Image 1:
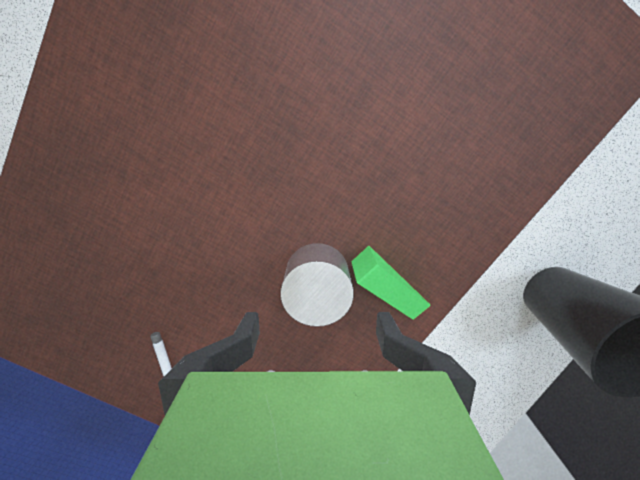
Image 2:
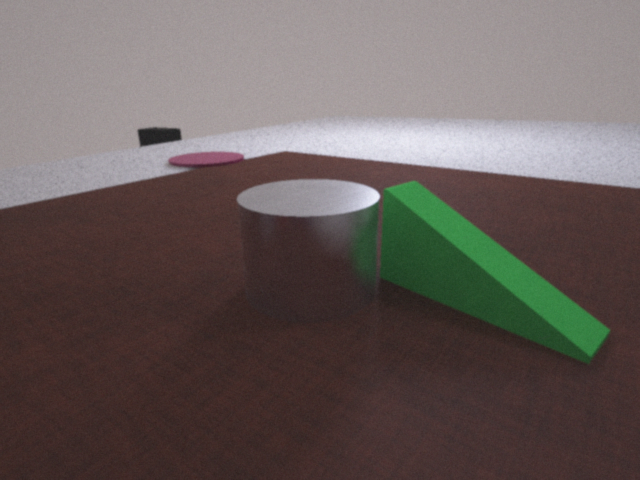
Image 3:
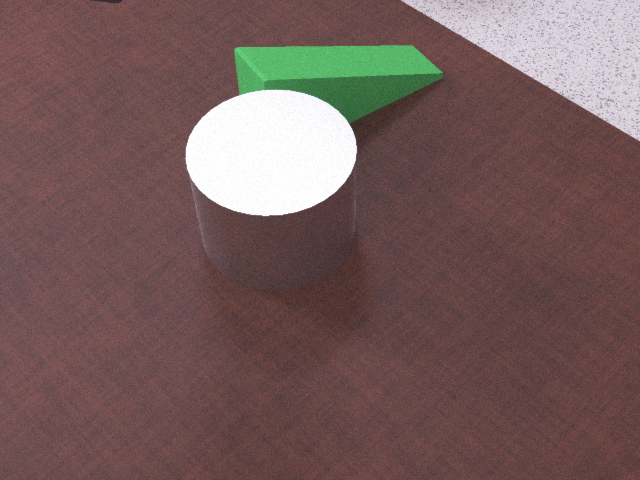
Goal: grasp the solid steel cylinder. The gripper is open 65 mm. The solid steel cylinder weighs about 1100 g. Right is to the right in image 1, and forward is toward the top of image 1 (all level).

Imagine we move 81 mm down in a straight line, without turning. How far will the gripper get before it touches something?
All the way
